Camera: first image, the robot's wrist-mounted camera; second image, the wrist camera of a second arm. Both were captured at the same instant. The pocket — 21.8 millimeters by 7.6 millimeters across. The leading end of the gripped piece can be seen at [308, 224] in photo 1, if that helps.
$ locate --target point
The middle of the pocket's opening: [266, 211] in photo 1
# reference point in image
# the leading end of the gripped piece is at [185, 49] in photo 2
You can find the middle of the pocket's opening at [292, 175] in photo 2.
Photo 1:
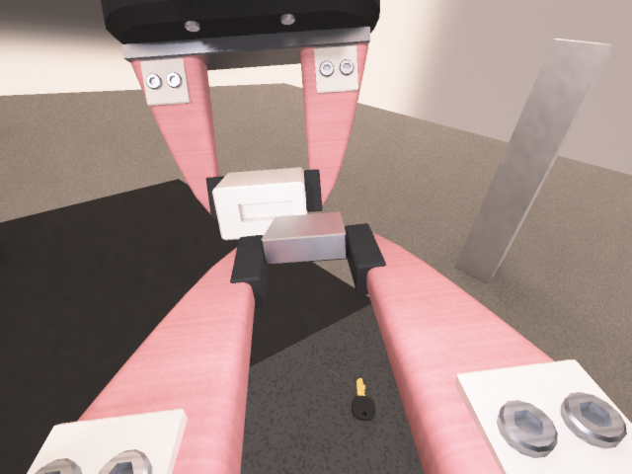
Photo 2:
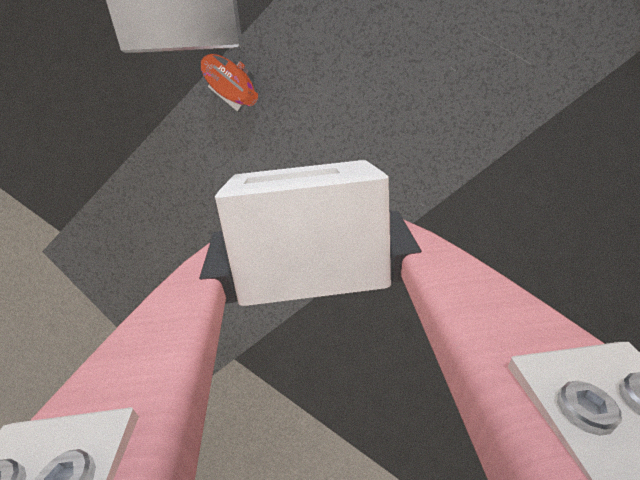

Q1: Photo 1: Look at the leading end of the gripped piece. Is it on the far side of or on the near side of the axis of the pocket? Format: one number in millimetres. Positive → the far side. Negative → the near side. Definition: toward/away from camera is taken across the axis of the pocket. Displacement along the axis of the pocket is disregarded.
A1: -7.7
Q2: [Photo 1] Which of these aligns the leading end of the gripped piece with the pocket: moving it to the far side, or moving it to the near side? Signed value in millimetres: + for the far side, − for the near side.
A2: +7.7
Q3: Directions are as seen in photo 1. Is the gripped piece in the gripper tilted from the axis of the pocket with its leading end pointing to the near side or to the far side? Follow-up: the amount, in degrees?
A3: 7.7° to the far side
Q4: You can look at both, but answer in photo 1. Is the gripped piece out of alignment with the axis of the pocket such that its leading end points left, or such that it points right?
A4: Right
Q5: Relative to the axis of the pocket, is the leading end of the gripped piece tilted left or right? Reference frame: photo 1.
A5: Right
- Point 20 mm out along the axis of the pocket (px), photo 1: [260, 231]
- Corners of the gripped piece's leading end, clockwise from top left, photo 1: [275, 216], [340, 211], [341, 231], [277, 236]
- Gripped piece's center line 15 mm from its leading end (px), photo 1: [306, 237]
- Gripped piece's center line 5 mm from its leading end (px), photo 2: [179, 18]
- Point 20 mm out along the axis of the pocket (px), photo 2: [279, 80]
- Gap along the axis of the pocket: 26.6 mm
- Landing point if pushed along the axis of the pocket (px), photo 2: [215, 187]
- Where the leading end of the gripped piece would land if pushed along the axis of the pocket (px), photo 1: [307, 199]
